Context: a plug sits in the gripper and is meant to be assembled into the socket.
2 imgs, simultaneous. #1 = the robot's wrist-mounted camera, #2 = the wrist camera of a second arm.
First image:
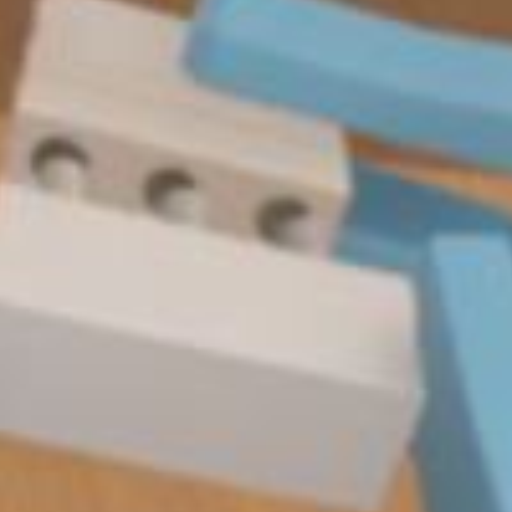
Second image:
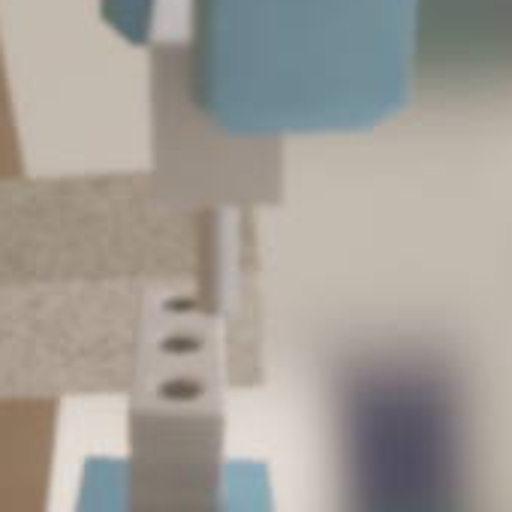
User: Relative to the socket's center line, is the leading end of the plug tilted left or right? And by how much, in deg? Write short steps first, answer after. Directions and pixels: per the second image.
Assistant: Leading end at (214, 264)
10 mm back along its center line: (213, 151)
If it were straight, that would be at (218, 150)
The difference has a component of 5.1 px left
At about 12.43 px/mm, that's 5.1 / 12.43 = 0.4 mm
Its tail end leans asin(0.4 / 10) = 2° that way, so its leading end points right
Final answer: right, 2 deg
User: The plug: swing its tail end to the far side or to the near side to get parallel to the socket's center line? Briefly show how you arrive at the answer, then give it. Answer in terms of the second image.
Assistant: If it were straight, the plug would be seen about 67° from end-on
It's seen about 65° from end-on
Its tail end leans 67 - 65 = 2° to the near side, so its leading end points to the far side
Final answer: far side
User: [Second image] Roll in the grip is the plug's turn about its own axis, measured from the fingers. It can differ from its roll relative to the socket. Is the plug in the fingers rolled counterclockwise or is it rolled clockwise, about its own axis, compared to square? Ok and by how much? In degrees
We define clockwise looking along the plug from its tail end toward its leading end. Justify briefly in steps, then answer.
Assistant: Across its leading end, its midline runs from (197, 265) to (231, 264)
Square in the fingers, that would run from (198, 267) to (231, 262)
So it's rolled about 15° clockwise
Final answer: clockwise, 15 deg
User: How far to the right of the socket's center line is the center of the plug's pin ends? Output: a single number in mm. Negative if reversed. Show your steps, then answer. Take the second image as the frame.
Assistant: Leading end at (214, 264), socket at (178, 340)
Gap along the axis ≈ 7.3 mm
Pushed straight in, it lands at (212, 342)
Its miss has a component of 33.2 px right
Scale that way ≈ 11.53 px/mm
Offset = 33.2 / 11.53 = 2.9 mm
Final answer: 2.9
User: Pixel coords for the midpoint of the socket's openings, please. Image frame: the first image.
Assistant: (171, 197)
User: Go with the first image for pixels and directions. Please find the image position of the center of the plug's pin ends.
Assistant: (183, 209)
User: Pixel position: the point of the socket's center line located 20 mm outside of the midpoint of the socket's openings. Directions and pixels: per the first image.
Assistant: (165, 348)
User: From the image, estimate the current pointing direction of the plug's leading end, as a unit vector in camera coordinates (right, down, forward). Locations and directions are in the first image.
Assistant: [0.01, -0.34, 0.94]
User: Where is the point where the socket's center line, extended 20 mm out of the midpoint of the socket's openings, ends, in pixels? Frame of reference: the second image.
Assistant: (183, 117)
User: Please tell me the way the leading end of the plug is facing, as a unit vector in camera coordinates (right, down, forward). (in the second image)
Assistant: [0.02, 0.90, 0.43]
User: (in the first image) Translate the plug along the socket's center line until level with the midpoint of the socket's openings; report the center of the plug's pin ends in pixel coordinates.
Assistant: (184, 161)
